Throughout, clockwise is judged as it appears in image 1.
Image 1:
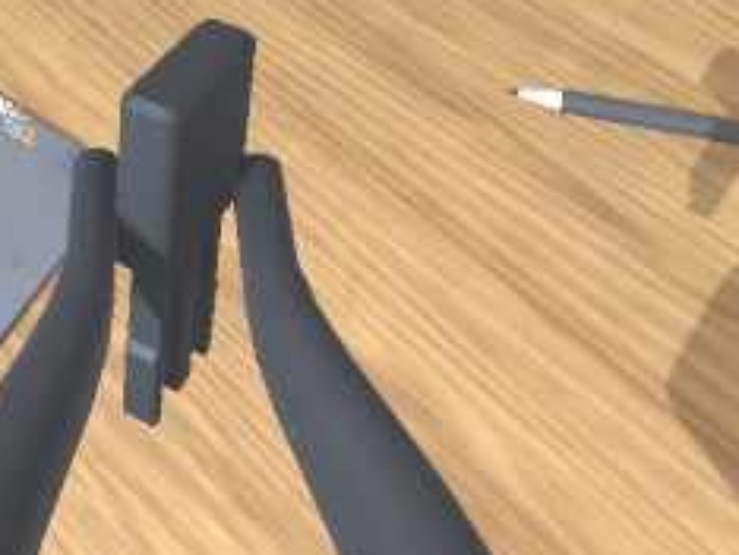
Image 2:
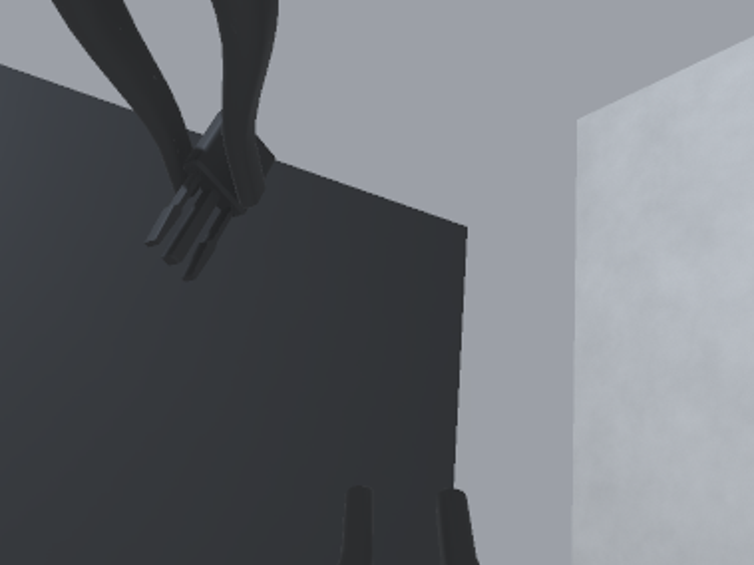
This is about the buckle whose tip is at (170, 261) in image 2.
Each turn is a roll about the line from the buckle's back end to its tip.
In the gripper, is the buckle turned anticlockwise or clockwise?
clockwise
